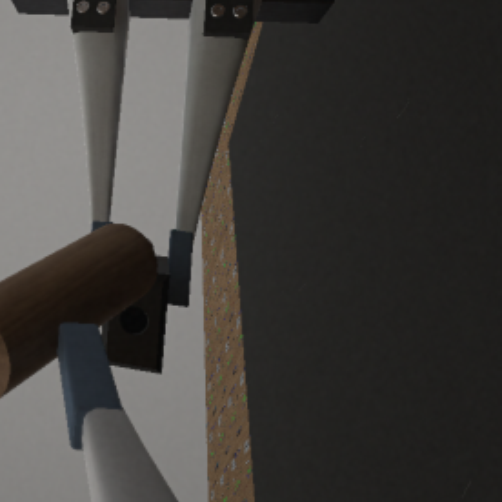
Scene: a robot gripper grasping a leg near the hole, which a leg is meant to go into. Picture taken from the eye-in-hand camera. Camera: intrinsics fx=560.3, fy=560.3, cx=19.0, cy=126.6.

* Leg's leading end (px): (142, 247)
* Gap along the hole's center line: 4 mm
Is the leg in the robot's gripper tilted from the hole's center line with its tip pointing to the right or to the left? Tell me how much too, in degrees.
19° right
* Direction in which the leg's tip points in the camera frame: [0.54, -0.04, 0.84]
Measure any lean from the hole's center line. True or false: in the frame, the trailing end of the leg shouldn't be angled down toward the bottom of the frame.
True
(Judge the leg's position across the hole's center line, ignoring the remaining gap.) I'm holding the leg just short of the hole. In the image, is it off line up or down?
up
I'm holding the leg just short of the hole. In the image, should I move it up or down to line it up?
down
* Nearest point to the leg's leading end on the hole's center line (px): (133, 324)
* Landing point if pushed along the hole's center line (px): (143, 245)
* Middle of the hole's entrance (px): (134, 320)
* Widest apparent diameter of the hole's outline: 27 px
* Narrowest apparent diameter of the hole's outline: 25 px
